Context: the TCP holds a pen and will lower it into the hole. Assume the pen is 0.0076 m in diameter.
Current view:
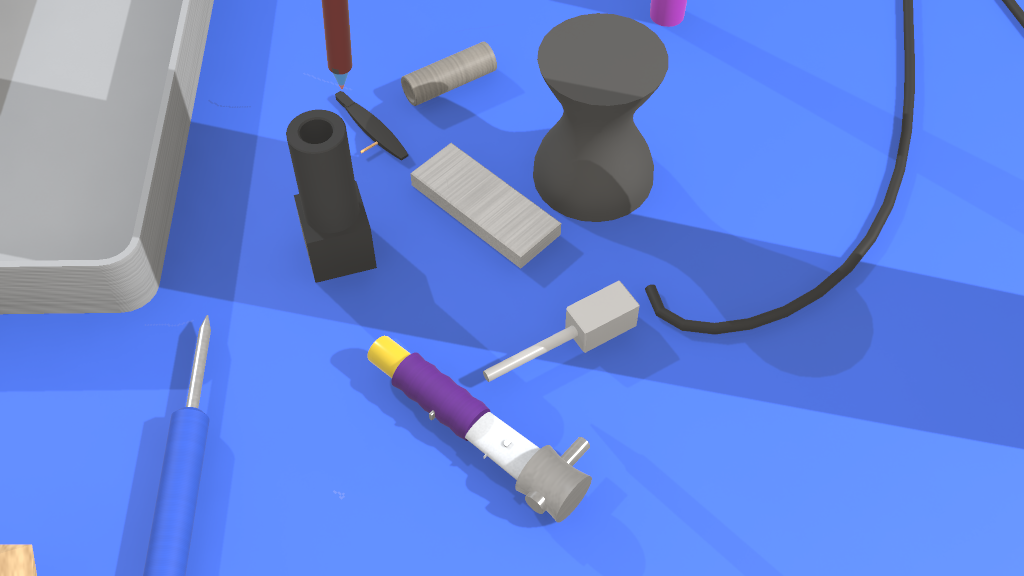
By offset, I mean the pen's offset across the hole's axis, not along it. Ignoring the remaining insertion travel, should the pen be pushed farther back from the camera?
No.

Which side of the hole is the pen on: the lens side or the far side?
the far side

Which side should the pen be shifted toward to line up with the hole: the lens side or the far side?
the lens side

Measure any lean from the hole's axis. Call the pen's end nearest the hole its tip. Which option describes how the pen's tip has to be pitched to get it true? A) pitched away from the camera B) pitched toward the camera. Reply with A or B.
B

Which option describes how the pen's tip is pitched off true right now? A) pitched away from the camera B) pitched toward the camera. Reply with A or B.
A

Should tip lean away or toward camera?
toward

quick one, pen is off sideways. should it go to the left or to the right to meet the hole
to the left

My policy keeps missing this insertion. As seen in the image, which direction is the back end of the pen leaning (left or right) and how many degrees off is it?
Right, 3 degrees

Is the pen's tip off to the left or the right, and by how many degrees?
The left, 3°
